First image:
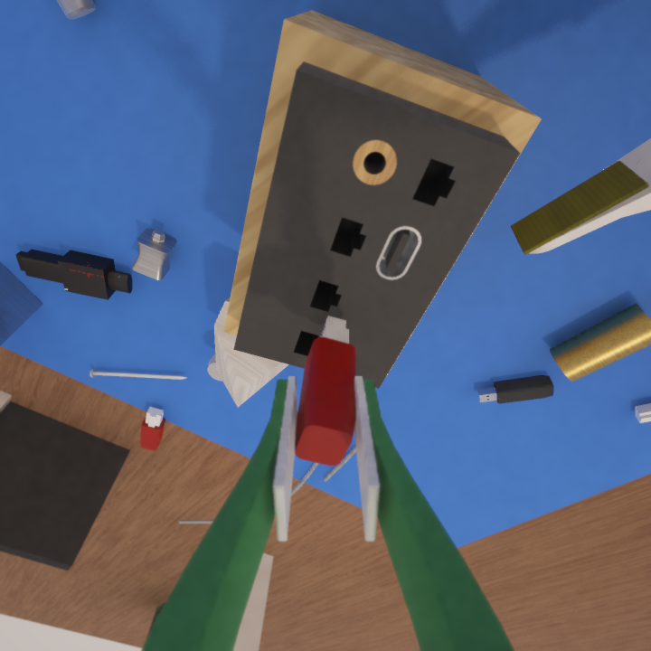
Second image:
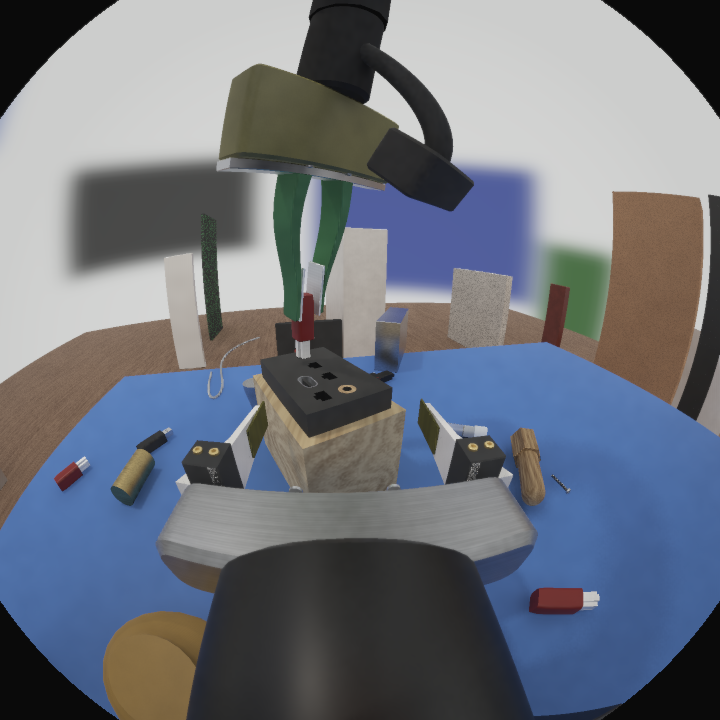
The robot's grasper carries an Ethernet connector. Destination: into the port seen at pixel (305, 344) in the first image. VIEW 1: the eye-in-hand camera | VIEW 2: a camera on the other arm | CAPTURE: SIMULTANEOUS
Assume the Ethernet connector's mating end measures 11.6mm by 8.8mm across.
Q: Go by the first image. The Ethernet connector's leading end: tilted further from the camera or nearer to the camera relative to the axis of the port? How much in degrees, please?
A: 3° further

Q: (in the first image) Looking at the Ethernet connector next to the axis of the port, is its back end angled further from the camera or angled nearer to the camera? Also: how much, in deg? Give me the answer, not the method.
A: 3° nearer

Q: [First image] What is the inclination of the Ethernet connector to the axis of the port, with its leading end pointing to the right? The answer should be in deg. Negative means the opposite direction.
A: 0

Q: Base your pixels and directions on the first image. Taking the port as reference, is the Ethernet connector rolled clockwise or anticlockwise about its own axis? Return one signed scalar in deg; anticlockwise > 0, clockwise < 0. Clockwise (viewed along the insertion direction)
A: 1

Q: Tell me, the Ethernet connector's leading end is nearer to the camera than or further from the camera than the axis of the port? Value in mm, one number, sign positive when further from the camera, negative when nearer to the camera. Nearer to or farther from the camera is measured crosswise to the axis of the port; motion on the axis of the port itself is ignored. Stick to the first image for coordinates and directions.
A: -14.1

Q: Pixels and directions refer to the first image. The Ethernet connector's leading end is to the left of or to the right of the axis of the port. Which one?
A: Right

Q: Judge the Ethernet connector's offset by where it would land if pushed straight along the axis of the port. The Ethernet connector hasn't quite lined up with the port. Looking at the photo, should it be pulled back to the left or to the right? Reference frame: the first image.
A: It should be pulled back to the left.

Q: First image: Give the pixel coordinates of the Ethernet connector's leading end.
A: [332, 330]

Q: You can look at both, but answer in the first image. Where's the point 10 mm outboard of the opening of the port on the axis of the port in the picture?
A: [302, 362]

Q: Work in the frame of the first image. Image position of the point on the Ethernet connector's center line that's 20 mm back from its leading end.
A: [329, 368]

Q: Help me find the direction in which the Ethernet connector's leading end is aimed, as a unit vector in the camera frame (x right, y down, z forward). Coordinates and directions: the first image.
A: [0.07, -0.60, 0.80]

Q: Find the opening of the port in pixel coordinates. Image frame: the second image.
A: [303, 356]

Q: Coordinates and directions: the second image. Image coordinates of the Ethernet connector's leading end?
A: [303, 355]

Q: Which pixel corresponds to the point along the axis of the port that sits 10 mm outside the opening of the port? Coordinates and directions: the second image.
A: [302, 345]

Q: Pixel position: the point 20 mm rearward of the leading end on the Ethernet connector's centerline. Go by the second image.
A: [302, 332]

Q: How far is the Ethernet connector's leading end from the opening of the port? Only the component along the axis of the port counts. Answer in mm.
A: 6.6 mm

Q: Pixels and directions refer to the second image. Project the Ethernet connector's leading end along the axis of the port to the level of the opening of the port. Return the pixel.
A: [304, 363]

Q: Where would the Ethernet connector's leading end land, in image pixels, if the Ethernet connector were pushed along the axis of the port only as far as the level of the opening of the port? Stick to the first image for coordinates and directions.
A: [333, 318]

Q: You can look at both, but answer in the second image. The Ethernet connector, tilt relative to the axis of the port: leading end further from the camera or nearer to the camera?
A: Further

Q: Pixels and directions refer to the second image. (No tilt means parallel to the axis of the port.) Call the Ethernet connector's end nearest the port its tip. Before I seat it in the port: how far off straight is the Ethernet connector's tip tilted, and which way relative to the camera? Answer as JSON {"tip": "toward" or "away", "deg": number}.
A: {"tip": "away", "deg": 3}
